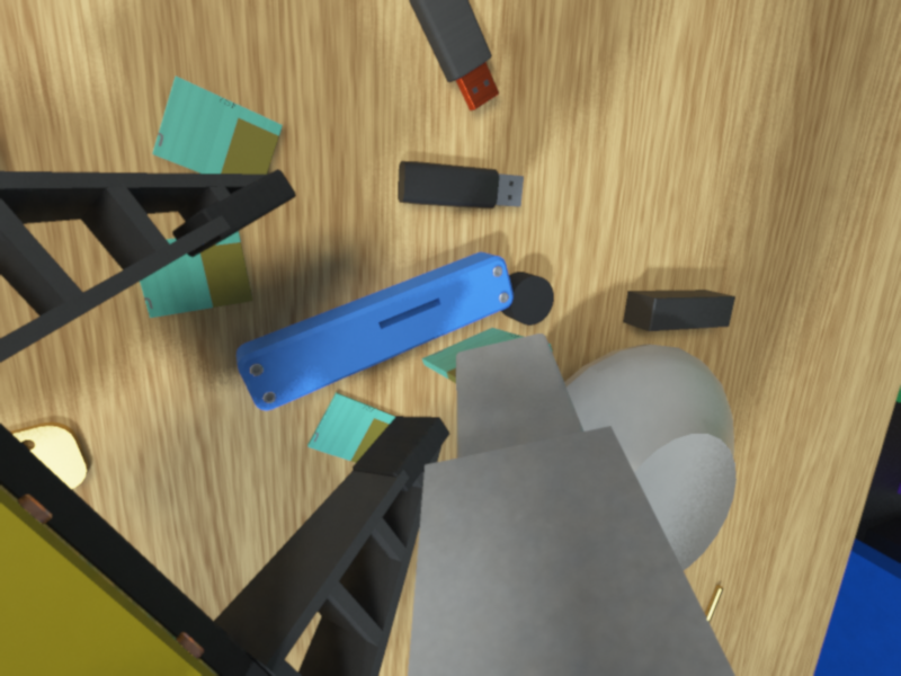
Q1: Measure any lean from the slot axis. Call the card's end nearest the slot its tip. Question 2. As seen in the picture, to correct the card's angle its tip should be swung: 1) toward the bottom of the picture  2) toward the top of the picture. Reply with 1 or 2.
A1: 2
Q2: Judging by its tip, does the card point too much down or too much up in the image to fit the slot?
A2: down
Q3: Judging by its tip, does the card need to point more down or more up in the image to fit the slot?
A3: up
